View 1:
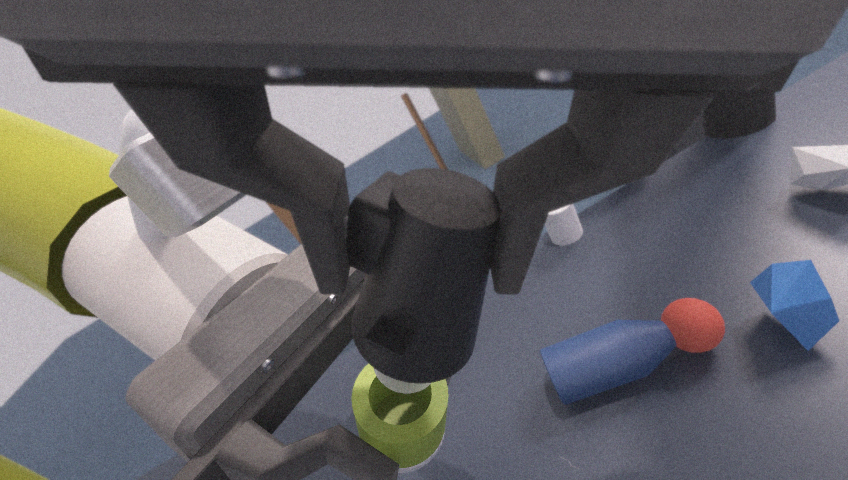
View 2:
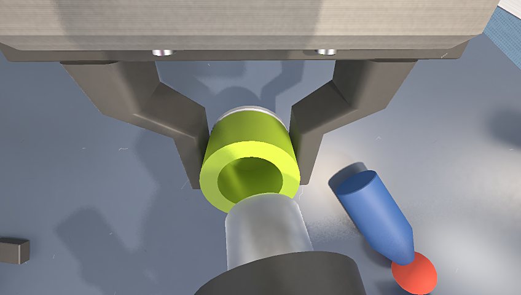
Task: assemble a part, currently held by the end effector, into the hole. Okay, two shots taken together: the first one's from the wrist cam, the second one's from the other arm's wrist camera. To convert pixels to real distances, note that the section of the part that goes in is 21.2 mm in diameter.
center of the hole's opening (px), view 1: (400, 392)
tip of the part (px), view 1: (405, 364)
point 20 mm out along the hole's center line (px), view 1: (398, 360)
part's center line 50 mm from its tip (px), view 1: (434, 248)
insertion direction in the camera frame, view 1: [-0.02, 0.76, 0.65]
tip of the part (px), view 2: (262, 215)
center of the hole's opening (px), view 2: (250, 183)
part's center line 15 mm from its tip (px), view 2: (273, 270)
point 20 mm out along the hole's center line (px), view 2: (251, 236)
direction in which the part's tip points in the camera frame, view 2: [-0.17, -0.64, 0.75]
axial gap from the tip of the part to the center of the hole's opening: 13 mm
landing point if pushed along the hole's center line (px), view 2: (260, 183)
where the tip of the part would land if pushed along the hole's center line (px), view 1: (406, 385)
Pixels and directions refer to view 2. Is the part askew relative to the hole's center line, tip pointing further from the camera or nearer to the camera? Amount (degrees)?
nearer, 7°
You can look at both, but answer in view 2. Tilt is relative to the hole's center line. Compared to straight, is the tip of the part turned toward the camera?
Yes
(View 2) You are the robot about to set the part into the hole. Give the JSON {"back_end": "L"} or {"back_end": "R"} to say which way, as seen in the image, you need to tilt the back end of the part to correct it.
{"back_end": "L"}
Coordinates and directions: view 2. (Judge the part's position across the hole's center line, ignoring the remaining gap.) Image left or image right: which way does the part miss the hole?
Image right
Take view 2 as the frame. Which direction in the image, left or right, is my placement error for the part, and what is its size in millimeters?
Right, 3 mm
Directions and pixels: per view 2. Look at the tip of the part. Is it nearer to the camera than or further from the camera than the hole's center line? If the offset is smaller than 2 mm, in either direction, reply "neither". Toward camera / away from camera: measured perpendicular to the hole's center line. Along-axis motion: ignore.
neither
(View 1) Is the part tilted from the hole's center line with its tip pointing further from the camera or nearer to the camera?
nearer
